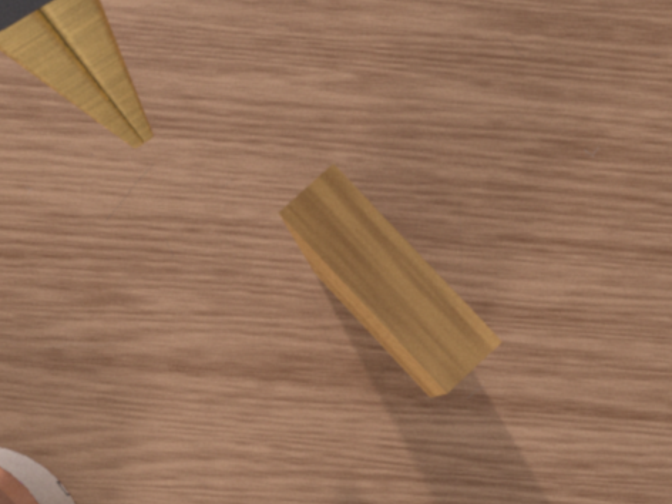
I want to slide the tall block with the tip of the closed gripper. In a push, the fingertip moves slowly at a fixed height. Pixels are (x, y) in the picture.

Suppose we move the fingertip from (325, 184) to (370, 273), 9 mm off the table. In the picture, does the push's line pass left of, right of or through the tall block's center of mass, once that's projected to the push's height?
Through it

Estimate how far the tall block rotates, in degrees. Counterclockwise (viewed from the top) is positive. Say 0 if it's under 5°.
0
